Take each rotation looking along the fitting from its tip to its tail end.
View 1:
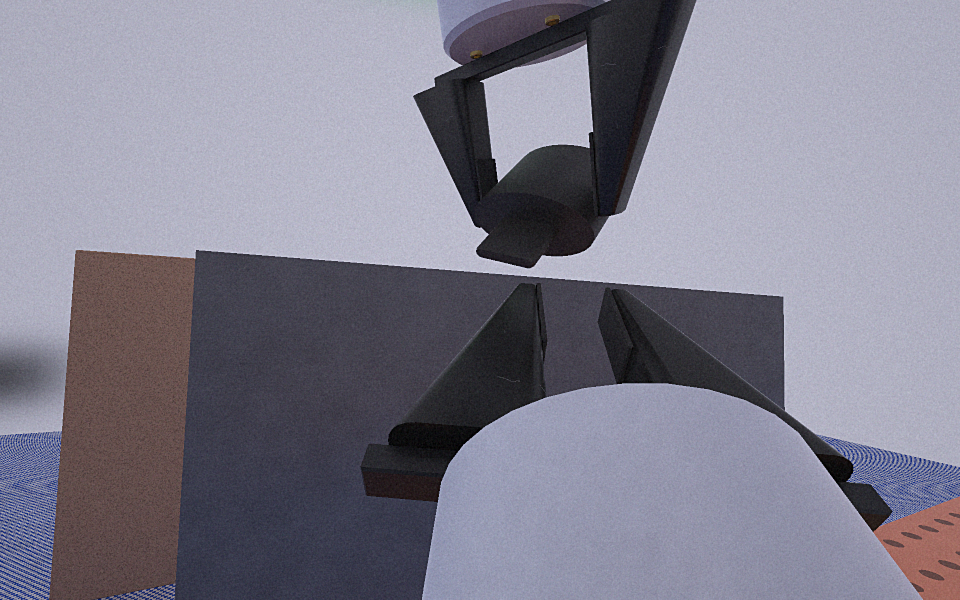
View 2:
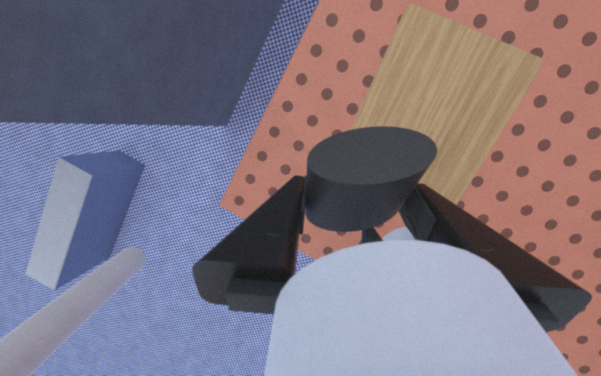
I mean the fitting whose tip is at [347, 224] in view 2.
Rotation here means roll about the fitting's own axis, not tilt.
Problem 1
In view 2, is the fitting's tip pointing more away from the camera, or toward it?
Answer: away
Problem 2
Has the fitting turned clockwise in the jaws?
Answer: yes
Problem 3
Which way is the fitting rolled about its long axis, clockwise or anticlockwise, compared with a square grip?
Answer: clockwise
